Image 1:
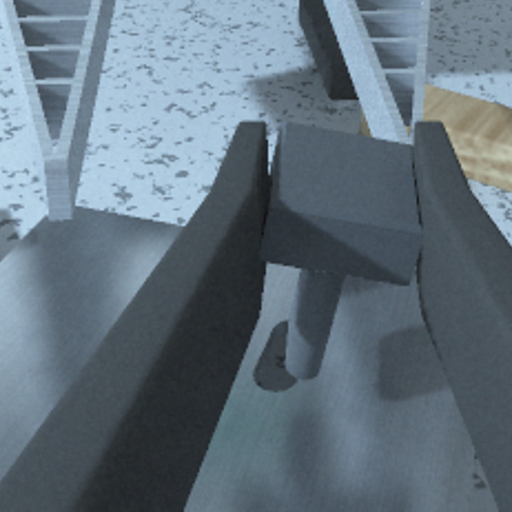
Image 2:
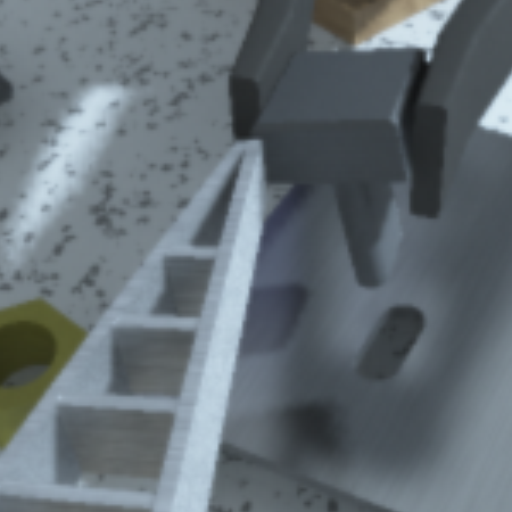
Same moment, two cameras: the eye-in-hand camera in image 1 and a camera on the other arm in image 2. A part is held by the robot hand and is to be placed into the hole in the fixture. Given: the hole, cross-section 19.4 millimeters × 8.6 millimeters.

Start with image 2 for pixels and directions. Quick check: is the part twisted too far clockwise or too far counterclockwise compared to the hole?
counterclockwise
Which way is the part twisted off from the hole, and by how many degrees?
Counterclockwise, 14°
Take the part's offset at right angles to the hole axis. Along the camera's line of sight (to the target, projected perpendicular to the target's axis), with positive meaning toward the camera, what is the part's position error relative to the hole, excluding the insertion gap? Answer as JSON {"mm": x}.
{"mm": -10.3}
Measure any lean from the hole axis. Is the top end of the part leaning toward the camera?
No
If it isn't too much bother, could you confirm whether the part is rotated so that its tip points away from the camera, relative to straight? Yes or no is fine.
No
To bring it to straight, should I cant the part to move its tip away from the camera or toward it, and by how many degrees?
Tip away from the camera, 5°
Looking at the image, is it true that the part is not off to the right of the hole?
Yes
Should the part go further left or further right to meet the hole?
right
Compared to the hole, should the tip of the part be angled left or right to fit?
Left.
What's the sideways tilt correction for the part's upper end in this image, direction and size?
Right, 9°
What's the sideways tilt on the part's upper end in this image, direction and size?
Left, 9°
